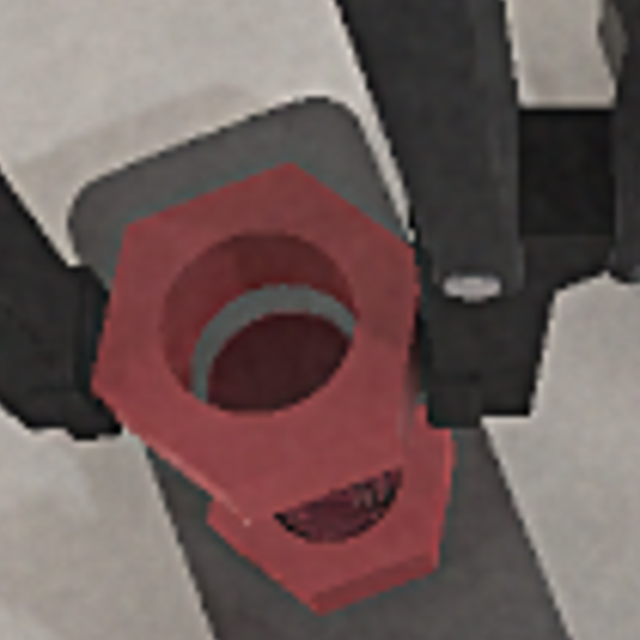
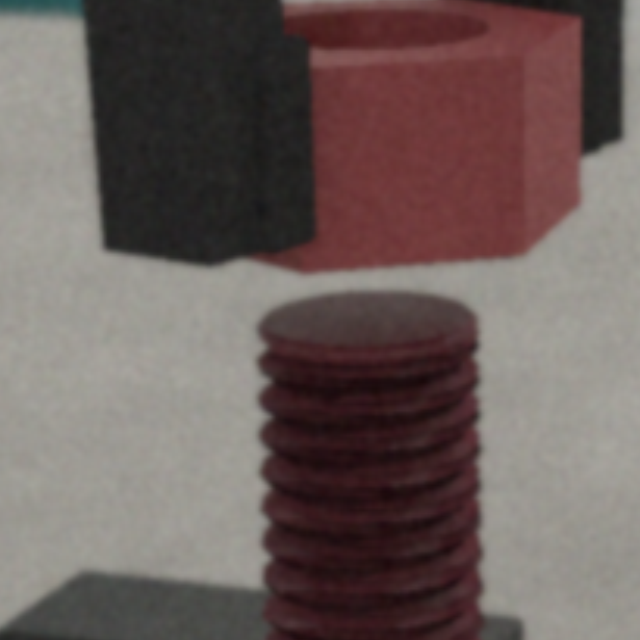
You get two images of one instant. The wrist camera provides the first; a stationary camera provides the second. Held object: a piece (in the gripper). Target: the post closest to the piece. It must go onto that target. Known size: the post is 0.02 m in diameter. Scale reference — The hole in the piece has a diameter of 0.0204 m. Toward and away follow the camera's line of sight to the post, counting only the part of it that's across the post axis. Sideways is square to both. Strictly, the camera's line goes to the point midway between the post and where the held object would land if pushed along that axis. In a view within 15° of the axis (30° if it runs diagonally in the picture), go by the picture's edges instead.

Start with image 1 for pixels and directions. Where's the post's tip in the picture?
[285, 384]
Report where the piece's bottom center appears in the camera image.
[279, 368]
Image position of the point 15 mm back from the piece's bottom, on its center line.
[259, 327]
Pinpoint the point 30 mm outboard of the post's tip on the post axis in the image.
[245, 302]
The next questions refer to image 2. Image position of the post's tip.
[368, 316]
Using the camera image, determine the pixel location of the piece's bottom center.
[374, 222]
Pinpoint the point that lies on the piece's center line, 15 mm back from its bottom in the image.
[371, 52]
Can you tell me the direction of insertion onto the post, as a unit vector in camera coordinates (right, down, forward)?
[-0.01, 0.98, 0.17]
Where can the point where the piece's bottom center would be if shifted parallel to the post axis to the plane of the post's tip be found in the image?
[376, 316]
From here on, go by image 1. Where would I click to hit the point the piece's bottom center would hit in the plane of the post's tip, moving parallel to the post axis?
[289, 389]
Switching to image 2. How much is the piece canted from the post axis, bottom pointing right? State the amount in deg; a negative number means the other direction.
0
